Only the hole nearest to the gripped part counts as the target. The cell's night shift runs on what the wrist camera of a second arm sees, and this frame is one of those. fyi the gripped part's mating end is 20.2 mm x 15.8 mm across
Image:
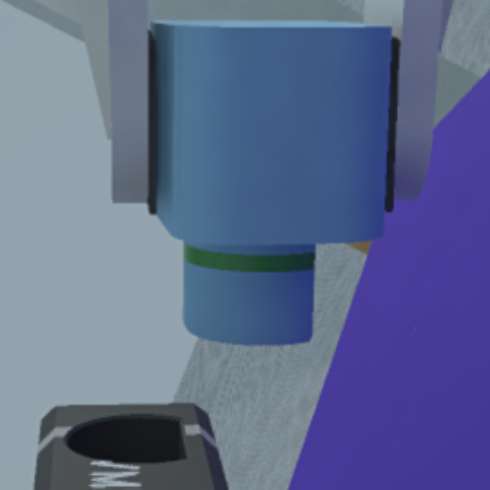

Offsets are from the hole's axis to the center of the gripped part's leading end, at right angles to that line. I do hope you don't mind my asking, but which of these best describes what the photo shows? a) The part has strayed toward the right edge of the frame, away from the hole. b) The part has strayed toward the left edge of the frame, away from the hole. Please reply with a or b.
a
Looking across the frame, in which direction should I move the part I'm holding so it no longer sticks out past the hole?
To the left.
